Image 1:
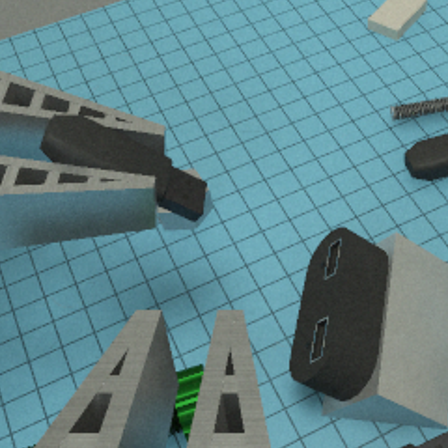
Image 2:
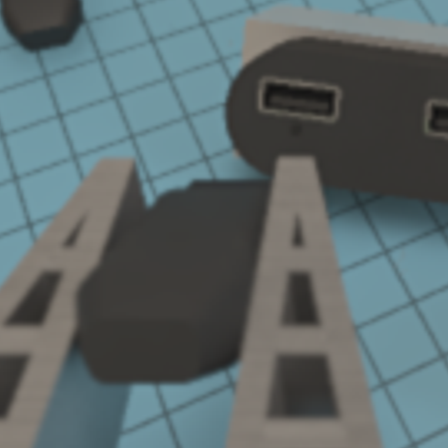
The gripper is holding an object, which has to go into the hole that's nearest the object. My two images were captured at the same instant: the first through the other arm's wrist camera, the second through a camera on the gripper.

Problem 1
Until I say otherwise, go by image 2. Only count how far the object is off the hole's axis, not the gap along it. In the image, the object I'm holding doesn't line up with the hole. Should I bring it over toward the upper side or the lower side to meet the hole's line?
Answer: upper

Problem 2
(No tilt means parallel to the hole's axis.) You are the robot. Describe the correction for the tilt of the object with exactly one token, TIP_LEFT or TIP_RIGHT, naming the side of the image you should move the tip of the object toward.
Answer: TIP_RIGHT

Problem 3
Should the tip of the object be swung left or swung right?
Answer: It should be swung right.

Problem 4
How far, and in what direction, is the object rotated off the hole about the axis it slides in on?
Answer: 7 degrees counterclockwise

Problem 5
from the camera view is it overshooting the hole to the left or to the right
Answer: to the right
